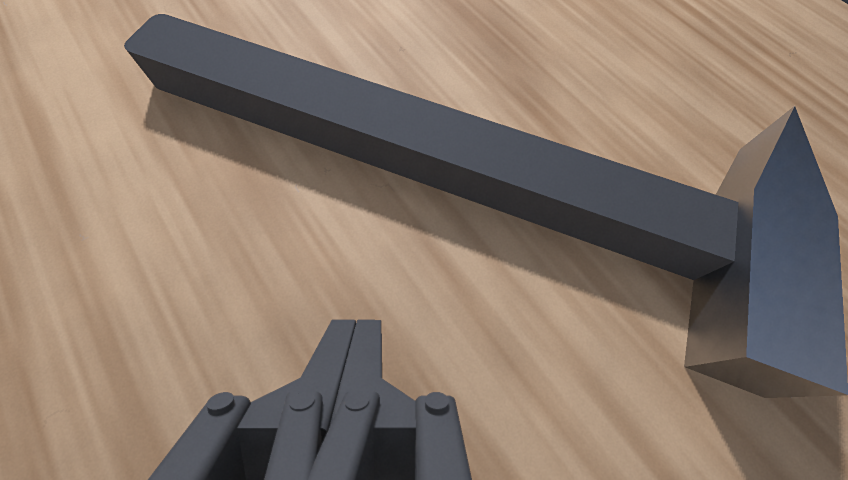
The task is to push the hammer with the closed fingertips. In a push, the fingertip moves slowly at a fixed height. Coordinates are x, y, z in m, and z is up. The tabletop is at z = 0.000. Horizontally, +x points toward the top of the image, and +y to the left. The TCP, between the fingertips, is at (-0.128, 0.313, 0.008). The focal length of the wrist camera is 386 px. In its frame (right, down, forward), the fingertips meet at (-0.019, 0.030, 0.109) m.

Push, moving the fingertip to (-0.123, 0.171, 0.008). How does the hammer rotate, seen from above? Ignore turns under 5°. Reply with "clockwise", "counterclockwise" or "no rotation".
counterclockwise

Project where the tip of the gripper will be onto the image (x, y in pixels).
(837, 330)

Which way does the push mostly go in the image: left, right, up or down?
right
